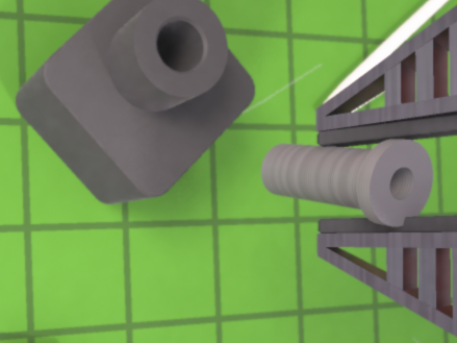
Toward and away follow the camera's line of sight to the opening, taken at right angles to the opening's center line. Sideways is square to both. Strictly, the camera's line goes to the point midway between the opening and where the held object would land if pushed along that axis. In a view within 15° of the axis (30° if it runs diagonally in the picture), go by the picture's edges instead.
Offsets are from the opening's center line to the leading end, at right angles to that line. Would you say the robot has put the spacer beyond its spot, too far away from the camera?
Yes
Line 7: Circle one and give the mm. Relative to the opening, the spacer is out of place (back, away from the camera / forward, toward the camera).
Back, away from the camera, 3.0 mm
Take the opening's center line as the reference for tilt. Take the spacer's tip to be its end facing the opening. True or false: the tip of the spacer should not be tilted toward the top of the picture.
True
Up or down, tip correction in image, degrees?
Down 12°
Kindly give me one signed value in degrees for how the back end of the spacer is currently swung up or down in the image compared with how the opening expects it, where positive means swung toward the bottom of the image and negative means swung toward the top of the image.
+12°
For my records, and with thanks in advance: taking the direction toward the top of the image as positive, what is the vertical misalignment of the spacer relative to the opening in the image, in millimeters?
-25.7 mm
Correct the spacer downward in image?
No
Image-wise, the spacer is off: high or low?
Low
